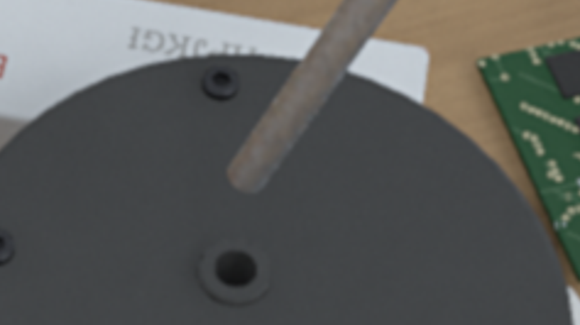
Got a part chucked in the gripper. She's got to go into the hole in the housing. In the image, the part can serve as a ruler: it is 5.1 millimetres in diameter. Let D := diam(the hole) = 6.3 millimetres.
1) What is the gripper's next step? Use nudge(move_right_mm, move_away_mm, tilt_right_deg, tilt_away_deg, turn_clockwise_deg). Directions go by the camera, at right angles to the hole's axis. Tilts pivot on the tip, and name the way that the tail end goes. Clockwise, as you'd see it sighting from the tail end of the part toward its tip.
nudge(1.3, -0.2, -17, -8, 0)
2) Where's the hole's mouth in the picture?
(235, 268)
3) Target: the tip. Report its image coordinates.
(245, 176)
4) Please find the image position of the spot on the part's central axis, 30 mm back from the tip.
(355, 20)
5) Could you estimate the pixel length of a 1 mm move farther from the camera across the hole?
6.0
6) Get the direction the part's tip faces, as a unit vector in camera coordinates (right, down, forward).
[-0.32, 0.46, 0.83]
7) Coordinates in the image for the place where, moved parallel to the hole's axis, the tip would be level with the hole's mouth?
(226, 265)
